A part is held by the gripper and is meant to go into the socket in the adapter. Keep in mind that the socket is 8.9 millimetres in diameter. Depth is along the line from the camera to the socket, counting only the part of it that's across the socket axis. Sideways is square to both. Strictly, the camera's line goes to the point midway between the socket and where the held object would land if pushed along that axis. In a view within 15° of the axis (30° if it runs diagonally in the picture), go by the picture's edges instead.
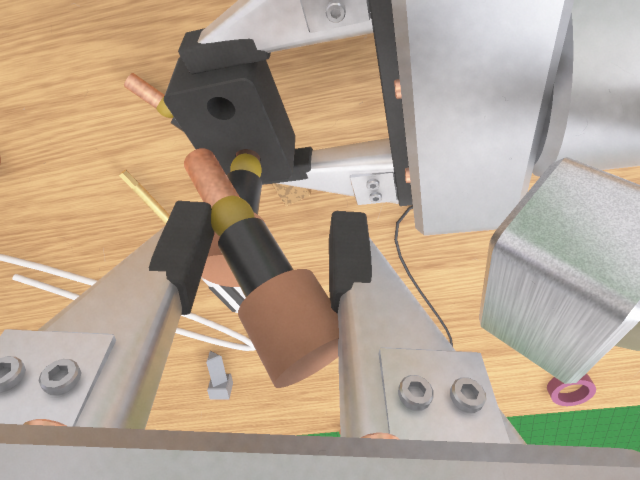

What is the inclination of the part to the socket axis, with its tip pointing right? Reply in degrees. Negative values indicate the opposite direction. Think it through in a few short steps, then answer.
Tip at (198, 160)
50 mm back along its center line: (286, 312)
If it were straight, that would be at (152, 338)
The difference has a component of 122.5 px right
At about 4.8 px/mm, that's 122.5 / 4.8 = 25.5 mm
Its tail end leans asin(25.5 / 50) = 31° that way, so its tip points left
Answer: -31

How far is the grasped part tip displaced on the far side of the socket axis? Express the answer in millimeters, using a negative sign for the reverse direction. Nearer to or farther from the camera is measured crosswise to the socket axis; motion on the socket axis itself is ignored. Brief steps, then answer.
Tip at (198, 160), socket at (221, 108)
Gap along the axis ≈ 26.7 mm
Pushed straight in, it lands at (215, 97)
Its miss has a component of 9.1 px closer to the camera
Scale that way ≈ 2.54 px/mm
Offset = 9.1 / 2.54 = 3.6 mm
Answer: -3.6

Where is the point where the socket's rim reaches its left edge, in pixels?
(206, 104)

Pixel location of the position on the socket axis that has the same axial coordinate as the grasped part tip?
(206, 171)
